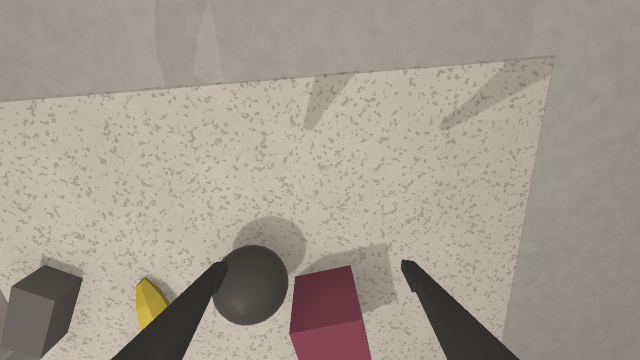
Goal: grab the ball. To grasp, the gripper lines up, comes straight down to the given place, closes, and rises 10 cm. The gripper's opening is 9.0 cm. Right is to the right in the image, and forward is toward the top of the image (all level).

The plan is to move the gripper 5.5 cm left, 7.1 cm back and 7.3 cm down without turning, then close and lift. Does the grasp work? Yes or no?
Yes

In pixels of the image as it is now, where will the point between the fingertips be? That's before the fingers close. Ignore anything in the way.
(250, 282)

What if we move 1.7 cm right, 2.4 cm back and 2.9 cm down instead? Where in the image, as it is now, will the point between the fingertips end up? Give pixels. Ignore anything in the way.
(341, 268)

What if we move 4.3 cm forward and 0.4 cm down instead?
(314, 185)

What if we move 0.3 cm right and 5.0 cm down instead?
(319, 220)

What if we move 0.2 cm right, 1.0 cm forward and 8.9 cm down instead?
(316, 187)
